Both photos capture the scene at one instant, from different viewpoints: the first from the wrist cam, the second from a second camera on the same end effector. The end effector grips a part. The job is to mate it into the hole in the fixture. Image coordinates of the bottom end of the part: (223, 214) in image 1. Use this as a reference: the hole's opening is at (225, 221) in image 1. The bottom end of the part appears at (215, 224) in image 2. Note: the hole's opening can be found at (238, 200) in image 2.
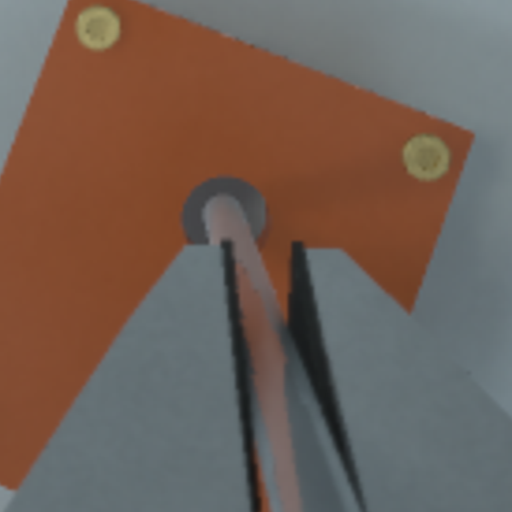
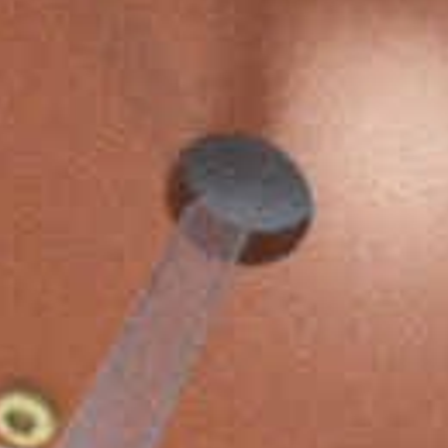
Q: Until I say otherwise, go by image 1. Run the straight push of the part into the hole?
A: Yes. It's lined up and straight, so slide it straight in.
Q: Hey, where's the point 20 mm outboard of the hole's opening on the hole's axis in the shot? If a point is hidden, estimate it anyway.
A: (237, 257)
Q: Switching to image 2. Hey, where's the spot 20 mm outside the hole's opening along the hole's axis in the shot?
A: (177, 328)
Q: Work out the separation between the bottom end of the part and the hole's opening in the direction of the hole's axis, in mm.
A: 2.7 mm
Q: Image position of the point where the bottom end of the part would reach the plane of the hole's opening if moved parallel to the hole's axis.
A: (223, 209)
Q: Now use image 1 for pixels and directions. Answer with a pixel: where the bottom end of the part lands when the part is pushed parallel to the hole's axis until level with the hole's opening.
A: (221, 210)
